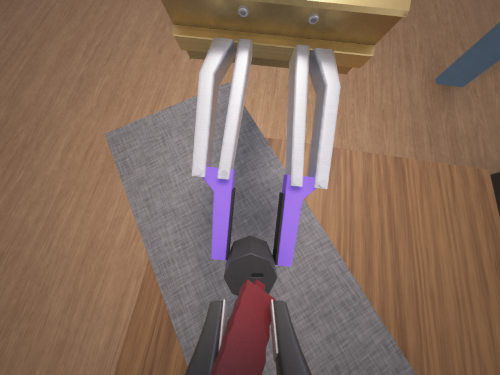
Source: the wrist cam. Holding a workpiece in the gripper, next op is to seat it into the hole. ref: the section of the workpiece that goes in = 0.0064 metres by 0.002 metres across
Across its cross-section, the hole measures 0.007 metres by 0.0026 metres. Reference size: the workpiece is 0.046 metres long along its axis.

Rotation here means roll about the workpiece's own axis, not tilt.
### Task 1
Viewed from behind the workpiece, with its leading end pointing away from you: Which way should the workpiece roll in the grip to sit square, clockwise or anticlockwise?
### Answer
Anticlockwise
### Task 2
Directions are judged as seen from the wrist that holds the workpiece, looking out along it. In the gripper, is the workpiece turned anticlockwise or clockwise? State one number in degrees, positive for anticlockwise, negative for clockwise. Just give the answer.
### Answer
-31
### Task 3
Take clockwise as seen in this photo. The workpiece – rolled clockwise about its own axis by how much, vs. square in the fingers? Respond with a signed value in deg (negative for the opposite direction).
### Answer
31
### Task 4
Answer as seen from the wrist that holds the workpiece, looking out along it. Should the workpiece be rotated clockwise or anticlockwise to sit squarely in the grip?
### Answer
Anticlockwise
